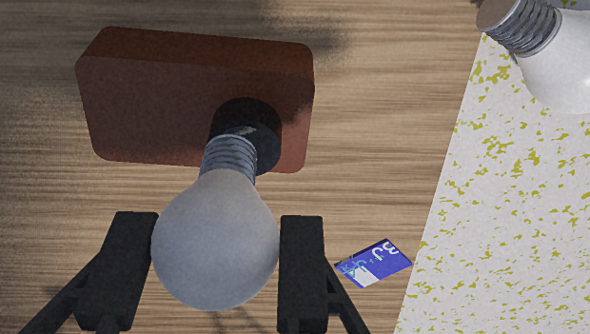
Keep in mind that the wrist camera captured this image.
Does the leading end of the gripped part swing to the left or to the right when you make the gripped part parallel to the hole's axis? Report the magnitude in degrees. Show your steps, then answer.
Leading end at (231, 153)
50 mm back along its center line: (209, 289)
If it were straight, that would be at (208, 287)
The difference has a component of 1.9 px to the right
At about 4.33 px/mm, that's 1.9 / 4.33 = 0.4 mm
Its rear end leans asin(0.4 / 50) = 0° that way
So: 0 degrees
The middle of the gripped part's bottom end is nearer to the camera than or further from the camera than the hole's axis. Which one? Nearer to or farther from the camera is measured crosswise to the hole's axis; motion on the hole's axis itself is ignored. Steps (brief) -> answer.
Leading end at (231, 153), hole at (244, 149)
Gap along the axis ≈ 0.3 mm
Pushed straight in, it lands at (231, 152)
Its miss has a component of 4.8 px further from the camera
Scale that way ≈ 2.45 px/mm
Offset = 4.8 / 2.45 = 2.0 mm
So: further
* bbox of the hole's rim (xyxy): [215, 126, 272, 171]
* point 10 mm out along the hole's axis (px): (241, 170)
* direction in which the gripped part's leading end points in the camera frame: [-0.01, -0.64, 0.77]
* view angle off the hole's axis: 39 degrees
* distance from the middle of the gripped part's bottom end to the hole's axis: 4.4 mm
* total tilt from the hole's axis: 1 degree
